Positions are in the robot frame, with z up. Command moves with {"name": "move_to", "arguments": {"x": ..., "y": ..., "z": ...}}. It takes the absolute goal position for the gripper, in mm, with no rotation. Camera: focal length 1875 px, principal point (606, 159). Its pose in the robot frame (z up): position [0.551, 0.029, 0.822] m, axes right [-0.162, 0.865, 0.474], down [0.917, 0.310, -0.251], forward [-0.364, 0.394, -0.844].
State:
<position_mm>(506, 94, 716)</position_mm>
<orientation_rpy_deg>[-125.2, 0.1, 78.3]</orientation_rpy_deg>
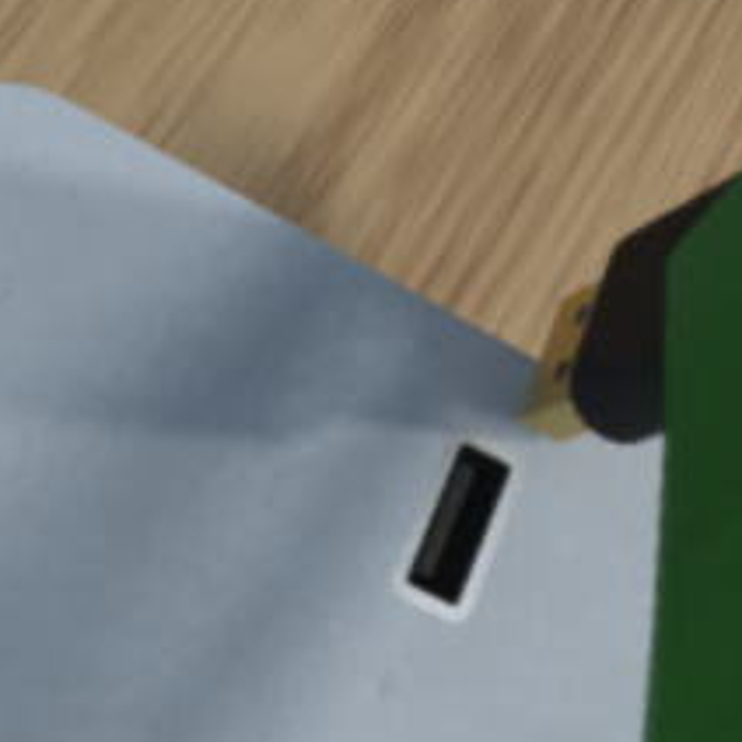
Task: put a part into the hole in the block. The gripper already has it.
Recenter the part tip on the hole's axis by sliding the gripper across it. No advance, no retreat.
{"name": "move_to", "arguments": {"x": 520, "y": 88, "z": 716}}
